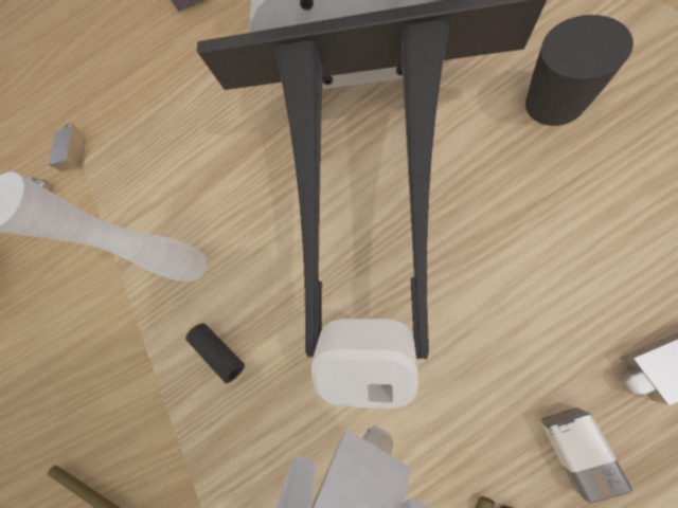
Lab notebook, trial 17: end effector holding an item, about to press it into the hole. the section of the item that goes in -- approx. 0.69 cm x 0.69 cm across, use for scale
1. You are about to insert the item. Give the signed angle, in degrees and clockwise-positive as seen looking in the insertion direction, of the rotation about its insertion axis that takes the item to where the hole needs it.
-24°
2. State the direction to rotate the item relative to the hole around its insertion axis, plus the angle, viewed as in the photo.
counterclockwise, 24°
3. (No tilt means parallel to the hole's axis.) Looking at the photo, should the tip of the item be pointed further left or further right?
It should be pointed further left.
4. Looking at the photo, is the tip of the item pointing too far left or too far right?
It's pointing too far right.
